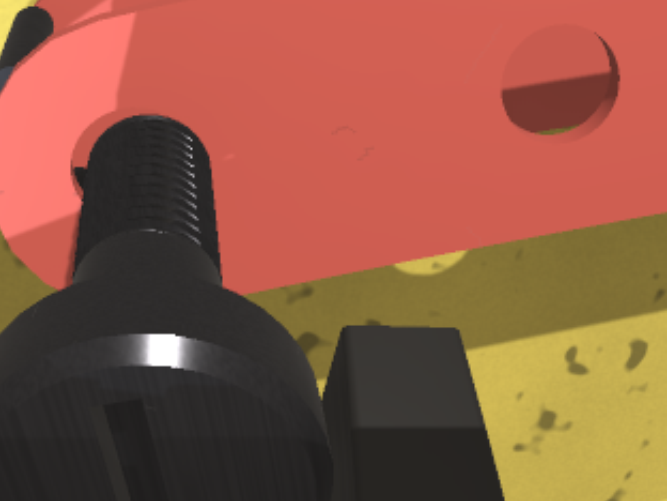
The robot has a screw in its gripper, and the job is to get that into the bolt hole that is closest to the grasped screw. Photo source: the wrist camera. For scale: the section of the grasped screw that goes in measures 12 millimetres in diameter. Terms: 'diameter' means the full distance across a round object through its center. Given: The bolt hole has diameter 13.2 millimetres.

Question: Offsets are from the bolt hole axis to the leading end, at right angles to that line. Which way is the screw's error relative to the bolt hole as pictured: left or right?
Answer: Right

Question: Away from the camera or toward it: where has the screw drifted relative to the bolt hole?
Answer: Toward it

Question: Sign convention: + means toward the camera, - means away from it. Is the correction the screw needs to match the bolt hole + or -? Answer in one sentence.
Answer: The correction is -.

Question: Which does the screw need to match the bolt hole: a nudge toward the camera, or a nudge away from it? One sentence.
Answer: It needs a nudge away from the camera.

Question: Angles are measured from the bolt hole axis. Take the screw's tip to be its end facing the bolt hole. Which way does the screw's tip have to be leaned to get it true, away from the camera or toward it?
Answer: Away

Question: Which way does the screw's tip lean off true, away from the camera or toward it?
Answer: Toward

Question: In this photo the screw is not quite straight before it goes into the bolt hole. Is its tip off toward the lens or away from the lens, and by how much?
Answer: Toward the lens, 2°
